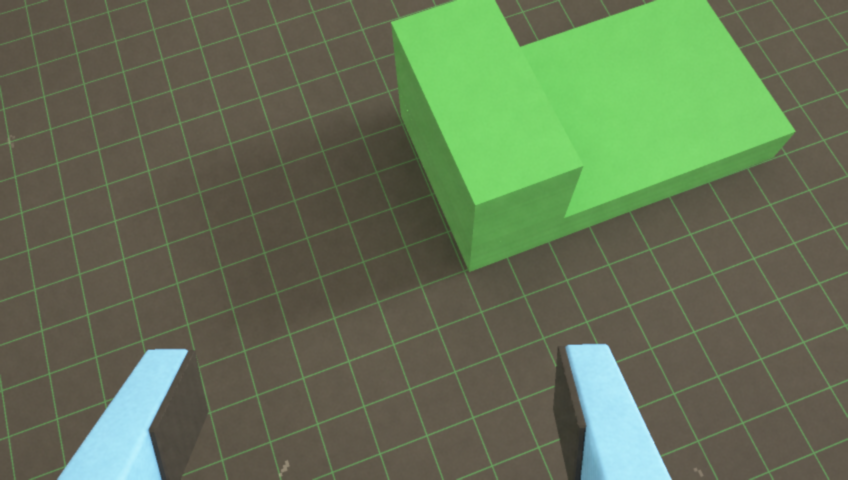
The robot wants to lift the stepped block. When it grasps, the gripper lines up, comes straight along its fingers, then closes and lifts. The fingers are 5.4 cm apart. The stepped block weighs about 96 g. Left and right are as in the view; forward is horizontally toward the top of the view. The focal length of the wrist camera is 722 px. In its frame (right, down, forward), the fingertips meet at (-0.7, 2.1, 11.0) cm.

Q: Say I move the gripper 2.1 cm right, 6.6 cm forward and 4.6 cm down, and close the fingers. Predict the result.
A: It's held firmly, and lifts cleanly.

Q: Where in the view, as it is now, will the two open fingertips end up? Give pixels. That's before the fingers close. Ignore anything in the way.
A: (377, 151) and (597, 147)

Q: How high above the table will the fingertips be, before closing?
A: 2.6 cm
